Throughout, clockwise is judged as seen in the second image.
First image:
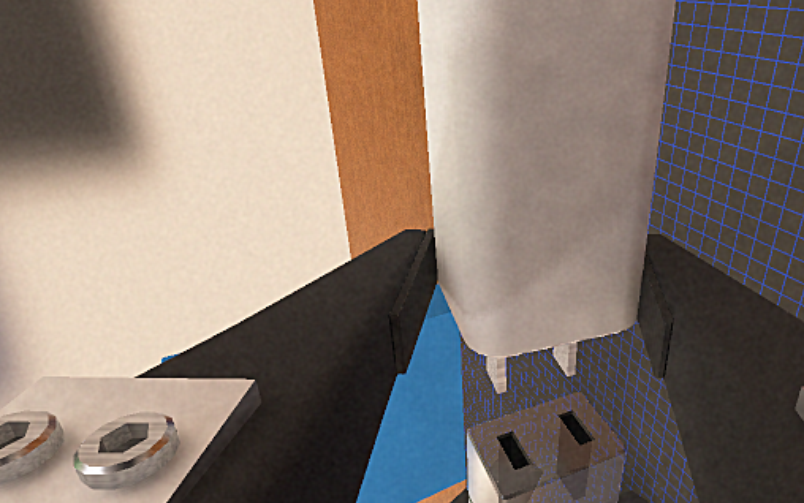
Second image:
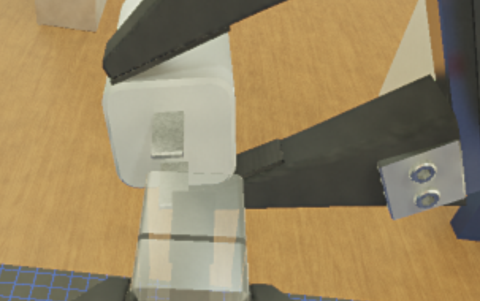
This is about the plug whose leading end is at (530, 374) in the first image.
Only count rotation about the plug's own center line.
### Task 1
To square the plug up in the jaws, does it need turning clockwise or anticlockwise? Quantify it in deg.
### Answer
Anticlockwise, 21°
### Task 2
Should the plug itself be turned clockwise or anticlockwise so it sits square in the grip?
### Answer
Anticlockwise
